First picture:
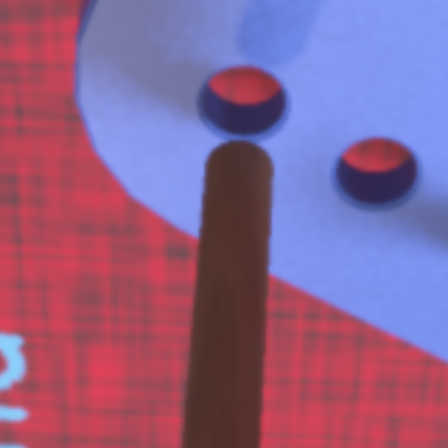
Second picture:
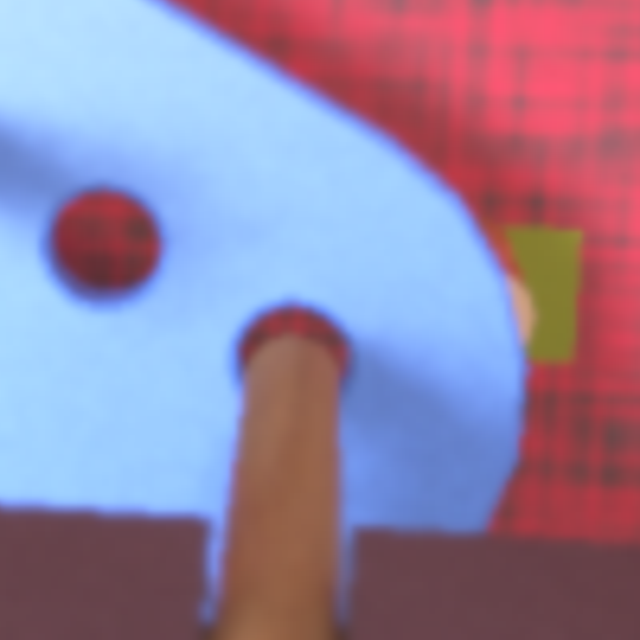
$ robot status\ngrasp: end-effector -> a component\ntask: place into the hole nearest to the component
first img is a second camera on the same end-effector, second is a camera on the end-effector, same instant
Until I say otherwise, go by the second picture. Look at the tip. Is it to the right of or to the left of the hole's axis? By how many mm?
Right, 0.1 mm
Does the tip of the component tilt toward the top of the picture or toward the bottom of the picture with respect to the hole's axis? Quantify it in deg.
Up, 0.1°
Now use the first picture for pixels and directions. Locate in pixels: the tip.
[239, 166]
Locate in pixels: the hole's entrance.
[243, 104]
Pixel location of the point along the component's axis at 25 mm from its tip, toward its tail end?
[223, 416]
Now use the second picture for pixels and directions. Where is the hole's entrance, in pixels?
[292, 363]
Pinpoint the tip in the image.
[291, 383]
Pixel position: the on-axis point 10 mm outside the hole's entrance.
[289, 401]
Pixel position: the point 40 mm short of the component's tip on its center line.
[278, 590]
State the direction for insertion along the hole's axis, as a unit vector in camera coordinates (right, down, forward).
[0.04, -0.25, 0.97]
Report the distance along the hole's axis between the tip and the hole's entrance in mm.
6.7 mm
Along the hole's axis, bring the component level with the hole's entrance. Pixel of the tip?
[293, 358]
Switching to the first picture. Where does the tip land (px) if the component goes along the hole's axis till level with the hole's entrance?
[243, 107]
